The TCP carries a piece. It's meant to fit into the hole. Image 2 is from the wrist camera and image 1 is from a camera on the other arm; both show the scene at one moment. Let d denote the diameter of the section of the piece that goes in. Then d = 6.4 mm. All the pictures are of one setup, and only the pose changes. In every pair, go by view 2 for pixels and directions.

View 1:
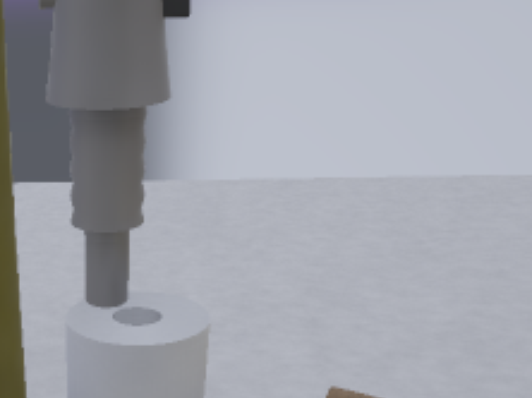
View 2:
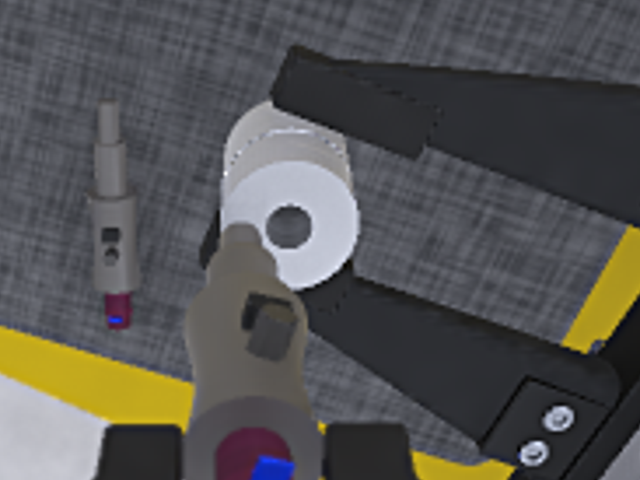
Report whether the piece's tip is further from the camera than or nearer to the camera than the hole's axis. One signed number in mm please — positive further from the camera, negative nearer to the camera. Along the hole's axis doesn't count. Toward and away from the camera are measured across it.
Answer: 1.6
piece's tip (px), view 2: (240, 240)
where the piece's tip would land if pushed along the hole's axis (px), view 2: (240, 240)

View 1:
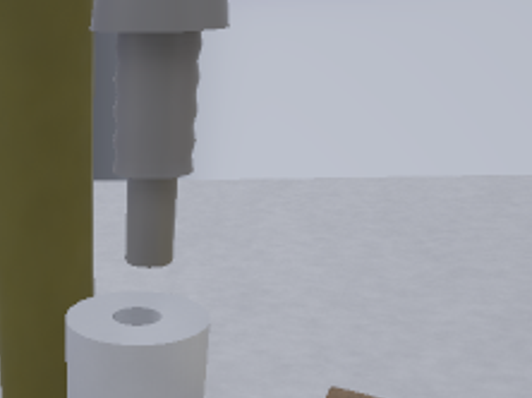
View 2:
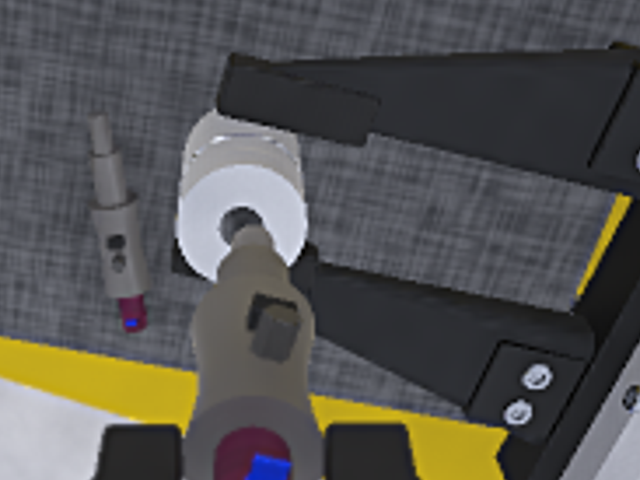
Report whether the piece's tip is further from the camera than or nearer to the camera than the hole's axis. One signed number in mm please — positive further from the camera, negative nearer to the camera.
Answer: -0.9
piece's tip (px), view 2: (252, 244)
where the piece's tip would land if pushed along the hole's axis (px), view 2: (252, 221)

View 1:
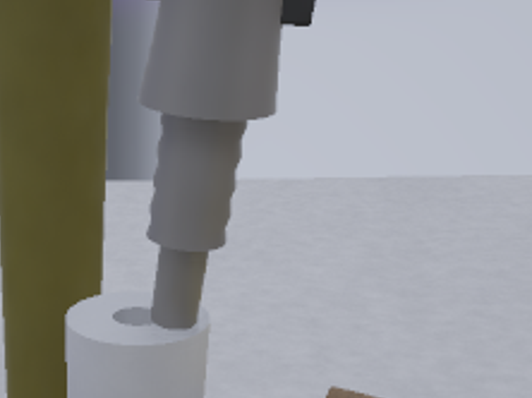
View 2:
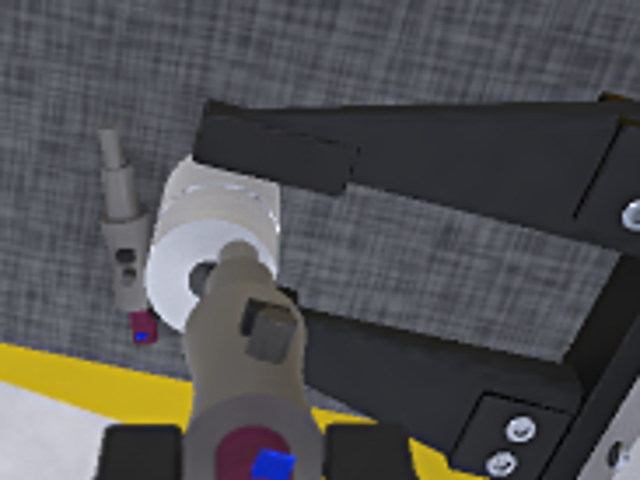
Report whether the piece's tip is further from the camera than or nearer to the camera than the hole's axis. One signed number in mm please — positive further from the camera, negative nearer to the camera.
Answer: -4.4
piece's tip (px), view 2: (237, 259)
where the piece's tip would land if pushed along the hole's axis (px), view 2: (238, 257)
